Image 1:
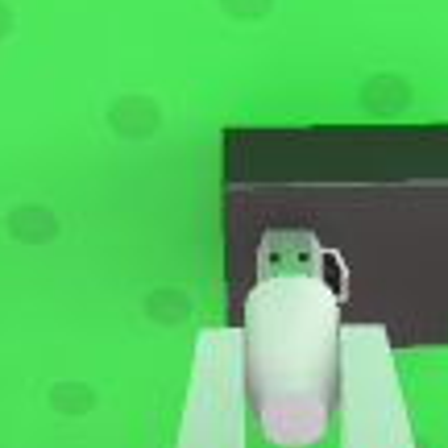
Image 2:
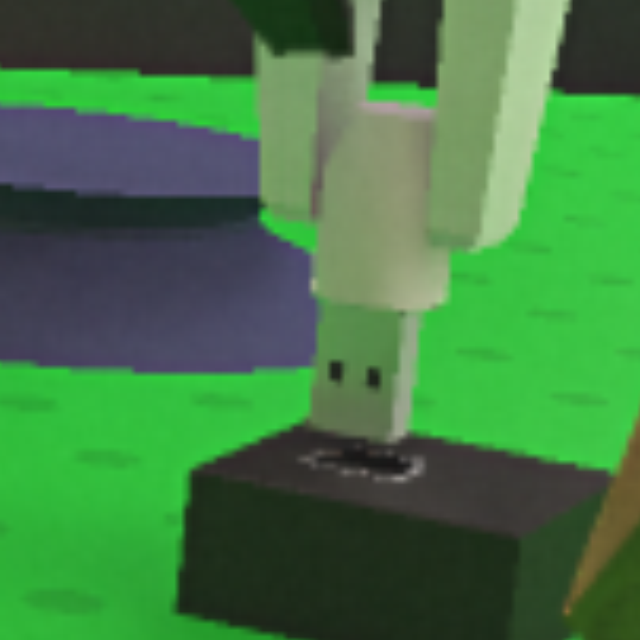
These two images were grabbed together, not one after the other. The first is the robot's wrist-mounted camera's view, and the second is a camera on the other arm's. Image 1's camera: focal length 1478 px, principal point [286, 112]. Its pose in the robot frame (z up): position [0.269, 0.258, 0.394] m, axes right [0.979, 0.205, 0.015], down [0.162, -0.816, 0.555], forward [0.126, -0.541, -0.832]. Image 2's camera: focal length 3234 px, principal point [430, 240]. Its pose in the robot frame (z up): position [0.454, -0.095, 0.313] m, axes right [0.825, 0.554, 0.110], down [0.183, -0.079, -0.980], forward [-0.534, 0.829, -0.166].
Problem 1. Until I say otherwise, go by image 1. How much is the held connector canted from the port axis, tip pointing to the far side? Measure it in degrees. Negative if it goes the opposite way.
0.0

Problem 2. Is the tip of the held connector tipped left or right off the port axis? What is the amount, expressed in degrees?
0.0°

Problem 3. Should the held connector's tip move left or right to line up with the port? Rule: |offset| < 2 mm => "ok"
Right

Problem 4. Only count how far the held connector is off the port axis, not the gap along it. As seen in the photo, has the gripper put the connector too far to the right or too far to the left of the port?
It has put it too far to the left.

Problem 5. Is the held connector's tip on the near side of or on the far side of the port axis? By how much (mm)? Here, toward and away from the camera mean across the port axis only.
Near side, 5.4 mm

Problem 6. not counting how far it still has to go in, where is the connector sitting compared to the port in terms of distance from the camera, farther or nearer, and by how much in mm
nearer, 5.4 mm
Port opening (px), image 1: [310, 275]
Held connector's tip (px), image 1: [289, 251]
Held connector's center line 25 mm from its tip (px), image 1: [293, 391]
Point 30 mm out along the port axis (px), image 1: [318, 447]
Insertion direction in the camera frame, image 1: [-0.02, -0.56, 0.83]
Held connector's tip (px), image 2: [363, 430]
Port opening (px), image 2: [367, 463]
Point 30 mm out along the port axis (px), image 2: [404, 128]
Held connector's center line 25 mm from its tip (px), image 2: [393, 157]
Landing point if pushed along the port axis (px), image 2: [362, 446]
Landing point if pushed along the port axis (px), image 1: [289, 244]
